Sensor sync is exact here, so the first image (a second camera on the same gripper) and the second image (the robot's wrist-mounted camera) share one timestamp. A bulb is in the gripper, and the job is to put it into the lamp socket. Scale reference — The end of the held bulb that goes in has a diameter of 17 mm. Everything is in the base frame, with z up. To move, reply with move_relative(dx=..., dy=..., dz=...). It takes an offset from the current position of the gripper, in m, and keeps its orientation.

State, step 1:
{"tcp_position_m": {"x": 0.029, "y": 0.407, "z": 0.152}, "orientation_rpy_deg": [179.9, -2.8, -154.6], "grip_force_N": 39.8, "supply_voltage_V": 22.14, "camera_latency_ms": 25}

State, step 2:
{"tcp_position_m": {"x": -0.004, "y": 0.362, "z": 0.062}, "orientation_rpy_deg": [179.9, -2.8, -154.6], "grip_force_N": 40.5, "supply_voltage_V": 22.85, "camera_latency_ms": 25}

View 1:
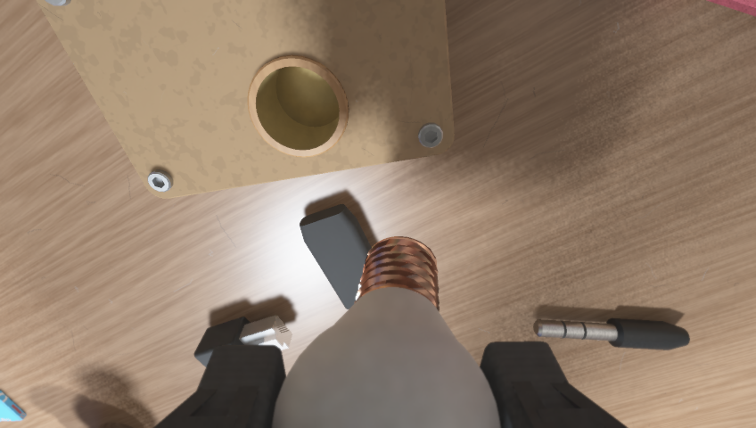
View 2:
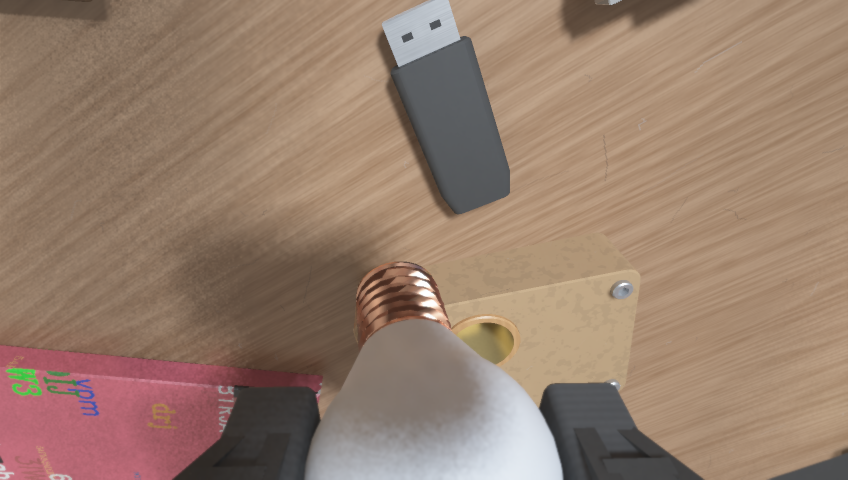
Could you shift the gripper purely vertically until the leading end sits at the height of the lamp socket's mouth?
move_relative(dx=0.000, dy=0.000, dz=-0.013)

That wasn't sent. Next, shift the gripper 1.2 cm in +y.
move_relative(dx=0.000, dy=0.012, dz=0.000)
